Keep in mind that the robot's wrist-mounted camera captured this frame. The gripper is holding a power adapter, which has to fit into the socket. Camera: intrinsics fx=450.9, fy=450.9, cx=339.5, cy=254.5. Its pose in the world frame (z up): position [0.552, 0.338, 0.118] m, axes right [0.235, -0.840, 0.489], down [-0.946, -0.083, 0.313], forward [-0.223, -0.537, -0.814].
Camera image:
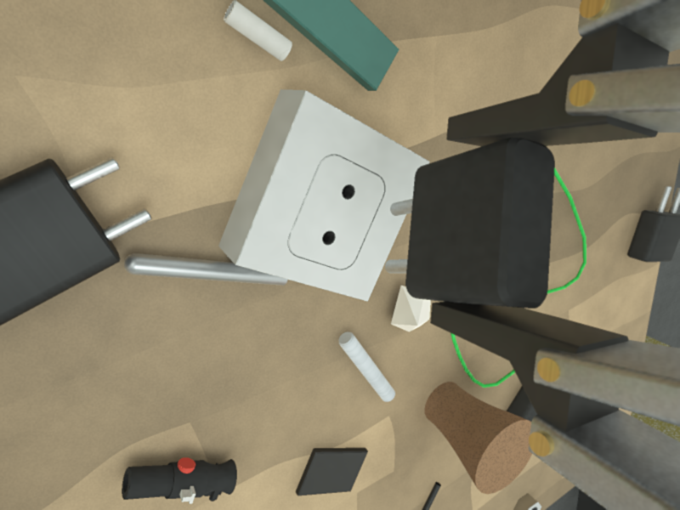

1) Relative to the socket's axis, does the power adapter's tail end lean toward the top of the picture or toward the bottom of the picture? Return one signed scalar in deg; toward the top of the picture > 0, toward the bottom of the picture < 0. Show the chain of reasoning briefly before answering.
Tip at (392, 237)
50 mm back along its center line: (518, 223)
If it were straight, that would be at (514, 296)
The difference has a component of 67.5 px toward the top of the picture
At about 4.29 px/mm, that's 67.5 / 4.29 = 15.7 mm
Its tail end leans asin(15.7 / 50) = 18° that way, so its tip points toward the bottom of the picture
=> 18
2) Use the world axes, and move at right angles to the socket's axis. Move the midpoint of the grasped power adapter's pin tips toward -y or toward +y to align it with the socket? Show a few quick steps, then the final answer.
Move toward the bottom of the picture ≈ 1.1 mm, along [-0.97, 0.25, 0.00]
Move away from the viewer ≈ -2.8 mm, along [-0.25, -0.97, 0.00]
y: 1.1 × 0.25 + -2.8 × -0.97 = 3.0 mm
=> +y
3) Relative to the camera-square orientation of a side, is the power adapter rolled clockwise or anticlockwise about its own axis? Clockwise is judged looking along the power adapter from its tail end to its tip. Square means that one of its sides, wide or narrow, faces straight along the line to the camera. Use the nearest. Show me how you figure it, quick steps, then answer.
Across its tip, its midline runs from (388, 272) to (395, 203)
Square to the camera, that would run from (396, 272) to (388, 202)
So it's rolled about 14° clockwise
=> Clockwise
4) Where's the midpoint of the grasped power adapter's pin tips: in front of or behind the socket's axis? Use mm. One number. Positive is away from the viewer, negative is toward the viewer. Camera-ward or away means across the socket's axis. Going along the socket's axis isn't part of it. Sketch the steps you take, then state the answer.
Tip at (392, 237), socket at (338, 215)
Gap along the axis ≈ 30.8 mm
Pushed straight in, it lands at (345, 215)
Its miss has a component of 6.2 px away from the viewer
Scale that way ≈ 2.18 px/mm
Offset = 6.2 / 2.18 = 2.8 mm
=> 2.8
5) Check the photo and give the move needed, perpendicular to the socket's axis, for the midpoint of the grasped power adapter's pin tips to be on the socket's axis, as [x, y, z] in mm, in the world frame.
[-0.4, 3.0, 0.0]
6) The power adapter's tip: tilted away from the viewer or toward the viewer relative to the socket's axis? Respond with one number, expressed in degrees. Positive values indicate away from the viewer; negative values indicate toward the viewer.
9
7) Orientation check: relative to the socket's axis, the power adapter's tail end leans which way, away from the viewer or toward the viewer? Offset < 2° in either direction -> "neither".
Toward
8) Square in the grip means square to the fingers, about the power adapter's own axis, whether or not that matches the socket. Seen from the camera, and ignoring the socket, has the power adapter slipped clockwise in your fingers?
Yes
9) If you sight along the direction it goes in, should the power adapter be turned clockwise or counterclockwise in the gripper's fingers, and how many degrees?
Counterclockwise, 8 degrees
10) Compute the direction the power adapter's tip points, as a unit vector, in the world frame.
[-0.34, -0.06, -0.94]
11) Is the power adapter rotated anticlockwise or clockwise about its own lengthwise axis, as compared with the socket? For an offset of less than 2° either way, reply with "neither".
Anticlockwise
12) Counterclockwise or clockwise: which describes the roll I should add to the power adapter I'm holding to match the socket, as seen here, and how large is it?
Clockwise, 9°.
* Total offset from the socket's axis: 3.0 mm
